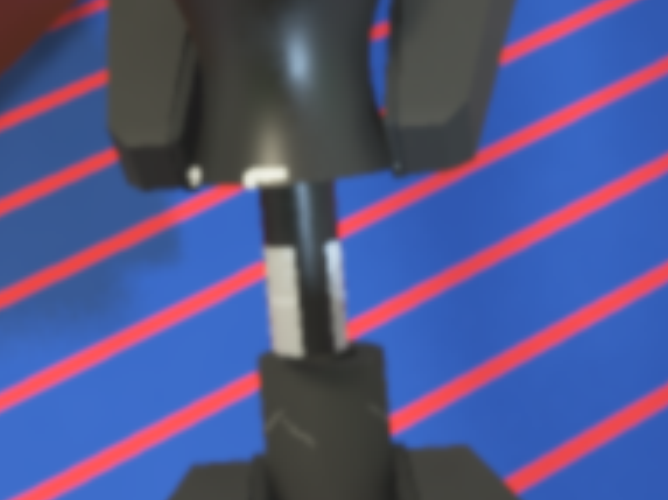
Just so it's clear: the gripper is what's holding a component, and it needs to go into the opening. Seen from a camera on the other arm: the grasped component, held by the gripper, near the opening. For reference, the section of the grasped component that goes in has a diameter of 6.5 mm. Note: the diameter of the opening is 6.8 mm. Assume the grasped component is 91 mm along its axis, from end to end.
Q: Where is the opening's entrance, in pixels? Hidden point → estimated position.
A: [320, 354]

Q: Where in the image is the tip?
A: [310, 347]

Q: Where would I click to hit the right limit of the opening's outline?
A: [358, 351]

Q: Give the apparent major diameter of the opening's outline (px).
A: 75 px

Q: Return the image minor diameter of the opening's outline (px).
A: 17 px

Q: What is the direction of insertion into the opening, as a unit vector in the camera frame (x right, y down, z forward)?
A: [0.09, 0.99, 0.06]

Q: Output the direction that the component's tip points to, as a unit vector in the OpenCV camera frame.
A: [0.09, 0.99, 0.06]

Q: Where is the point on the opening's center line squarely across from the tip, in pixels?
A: [318, 330]

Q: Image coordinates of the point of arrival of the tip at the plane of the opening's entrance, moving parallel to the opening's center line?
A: [312, 371]

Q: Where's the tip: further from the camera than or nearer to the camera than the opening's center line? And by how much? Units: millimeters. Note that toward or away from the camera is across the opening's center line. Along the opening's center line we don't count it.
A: Nearer, 6.3 mm

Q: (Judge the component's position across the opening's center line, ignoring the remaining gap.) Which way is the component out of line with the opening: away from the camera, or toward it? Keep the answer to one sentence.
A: It is out of line toward the camera.

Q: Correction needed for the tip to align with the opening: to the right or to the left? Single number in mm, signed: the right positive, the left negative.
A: 0.8

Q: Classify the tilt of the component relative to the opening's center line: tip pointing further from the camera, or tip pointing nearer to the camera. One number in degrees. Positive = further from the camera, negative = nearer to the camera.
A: 0.0
